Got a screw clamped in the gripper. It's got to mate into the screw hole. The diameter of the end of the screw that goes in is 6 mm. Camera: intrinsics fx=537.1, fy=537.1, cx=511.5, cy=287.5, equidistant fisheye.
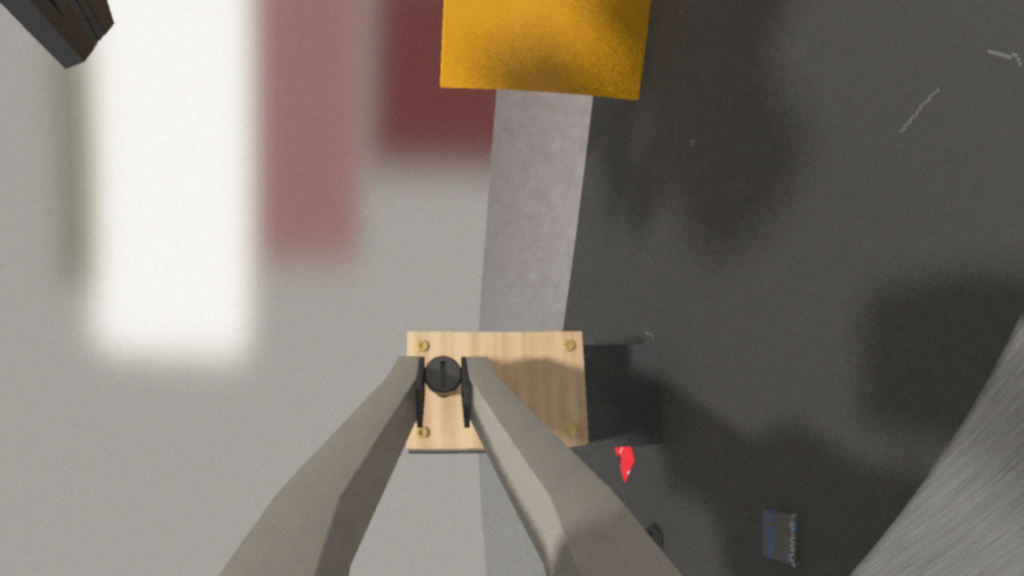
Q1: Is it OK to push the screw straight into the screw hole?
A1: Yes. It's lined up and straight, so push it straight in.
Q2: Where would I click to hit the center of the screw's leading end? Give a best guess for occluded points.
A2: (443, 389)
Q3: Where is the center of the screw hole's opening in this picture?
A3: (443, 389)
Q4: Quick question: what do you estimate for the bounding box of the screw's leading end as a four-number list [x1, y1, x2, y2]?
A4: [435, 381, 451, 396]
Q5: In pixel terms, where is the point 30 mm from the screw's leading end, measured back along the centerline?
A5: (443, 375)
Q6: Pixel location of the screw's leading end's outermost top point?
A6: (443, 380)
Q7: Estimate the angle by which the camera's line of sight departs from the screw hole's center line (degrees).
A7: 8°
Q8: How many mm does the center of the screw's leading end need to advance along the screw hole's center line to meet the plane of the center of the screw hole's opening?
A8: Hard to tell from nearly end-on: roughly 0 to 15 mm. A side view would settle it.
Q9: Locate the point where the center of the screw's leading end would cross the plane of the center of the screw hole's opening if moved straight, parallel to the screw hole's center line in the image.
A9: (443, 389)
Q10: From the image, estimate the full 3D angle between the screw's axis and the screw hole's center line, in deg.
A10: 0°
